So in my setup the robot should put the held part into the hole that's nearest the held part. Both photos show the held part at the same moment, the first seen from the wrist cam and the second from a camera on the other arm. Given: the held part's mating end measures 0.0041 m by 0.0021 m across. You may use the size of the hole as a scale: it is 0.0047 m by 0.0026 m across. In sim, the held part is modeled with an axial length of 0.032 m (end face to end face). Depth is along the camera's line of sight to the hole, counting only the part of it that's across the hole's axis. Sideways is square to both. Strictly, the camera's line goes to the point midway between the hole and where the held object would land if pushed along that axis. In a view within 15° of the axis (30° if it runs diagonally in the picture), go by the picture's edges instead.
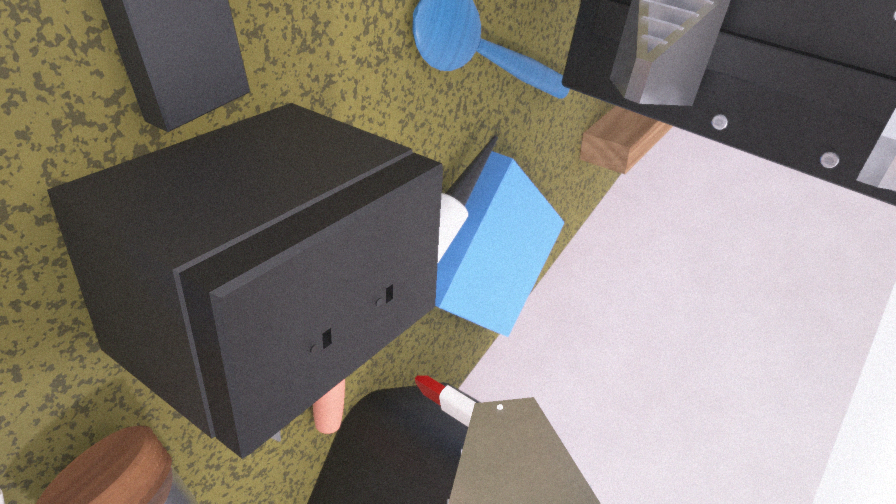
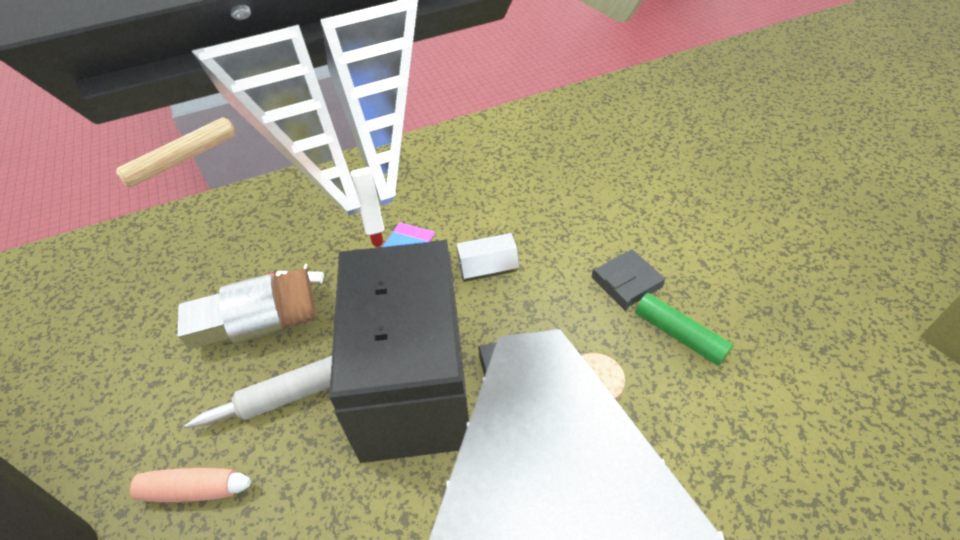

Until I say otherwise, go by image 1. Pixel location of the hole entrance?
(327, 338)
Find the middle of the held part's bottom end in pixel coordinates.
(416, 379)
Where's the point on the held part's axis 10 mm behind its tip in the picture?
(455, 404)
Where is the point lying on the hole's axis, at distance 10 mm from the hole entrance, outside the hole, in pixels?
(360, 358)
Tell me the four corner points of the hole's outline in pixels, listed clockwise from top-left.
(322, 333), (330, 327), (331, 343), (323, 349)
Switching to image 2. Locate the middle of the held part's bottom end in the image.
(378, 246)
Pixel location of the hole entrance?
(381, 291)
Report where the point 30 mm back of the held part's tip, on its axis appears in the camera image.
(362, 176)
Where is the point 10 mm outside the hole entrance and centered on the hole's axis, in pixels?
(376, 274)
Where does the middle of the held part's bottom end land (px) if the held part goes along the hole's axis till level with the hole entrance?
(390, 291)
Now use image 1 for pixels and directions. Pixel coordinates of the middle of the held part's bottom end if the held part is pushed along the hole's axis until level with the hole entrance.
(327, 326)
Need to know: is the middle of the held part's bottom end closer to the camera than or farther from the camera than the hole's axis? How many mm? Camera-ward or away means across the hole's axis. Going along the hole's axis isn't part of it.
Closer, 2.5 mm
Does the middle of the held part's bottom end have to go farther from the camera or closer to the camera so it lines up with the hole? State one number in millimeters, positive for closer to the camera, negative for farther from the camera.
-2.5
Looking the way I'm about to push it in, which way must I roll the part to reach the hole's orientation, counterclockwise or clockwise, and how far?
Clockwise, 12°.
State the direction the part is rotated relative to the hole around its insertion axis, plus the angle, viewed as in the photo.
counterclockwise, 12°
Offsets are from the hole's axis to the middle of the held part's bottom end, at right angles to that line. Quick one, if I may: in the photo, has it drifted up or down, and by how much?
Up, 2.3 mm
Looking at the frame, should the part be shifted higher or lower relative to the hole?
Lower
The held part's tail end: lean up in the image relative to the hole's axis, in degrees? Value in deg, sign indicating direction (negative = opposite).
-2
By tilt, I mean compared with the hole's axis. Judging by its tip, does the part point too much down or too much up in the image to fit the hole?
up
